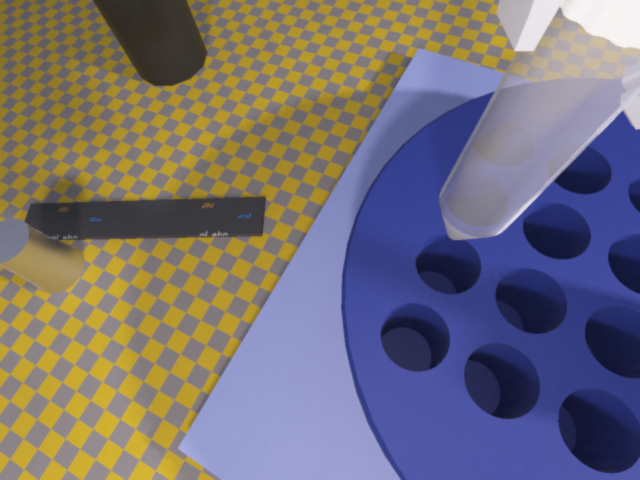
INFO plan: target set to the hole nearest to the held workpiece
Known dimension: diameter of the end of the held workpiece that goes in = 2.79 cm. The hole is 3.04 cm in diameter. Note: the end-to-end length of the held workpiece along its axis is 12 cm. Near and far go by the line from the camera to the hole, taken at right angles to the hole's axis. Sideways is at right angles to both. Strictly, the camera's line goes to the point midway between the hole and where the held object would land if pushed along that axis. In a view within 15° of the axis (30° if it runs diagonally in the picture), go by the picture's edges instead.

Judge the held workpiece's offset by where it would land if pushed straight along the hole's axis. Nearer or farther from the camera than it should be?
farther
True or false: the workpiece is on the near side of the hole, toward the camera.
False
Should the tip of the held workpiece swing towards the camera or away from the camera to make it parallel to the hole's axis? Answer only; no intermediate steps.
away
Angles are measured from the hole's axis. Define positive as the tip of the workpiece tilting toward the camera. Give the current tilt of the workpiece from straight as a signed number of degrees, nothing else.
4
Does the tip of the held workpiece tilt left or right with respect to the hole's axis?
left
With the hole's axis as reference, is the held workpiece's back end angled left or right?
right
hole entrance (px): (448, 263)
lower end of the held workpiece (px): (454, 232)
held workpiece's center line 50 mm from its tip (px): (504, 165)
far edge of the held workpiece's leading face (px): (458, 226)
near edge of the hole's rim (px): (434, 290)
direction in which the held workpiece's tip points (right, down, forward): [-0.01, 0.41, 0.91]
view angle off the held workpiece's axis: 32 deg
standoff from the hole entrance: 21.1 mm
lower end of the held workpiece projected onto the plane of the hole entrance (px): (445, 251)
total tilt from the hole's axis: 6 deg
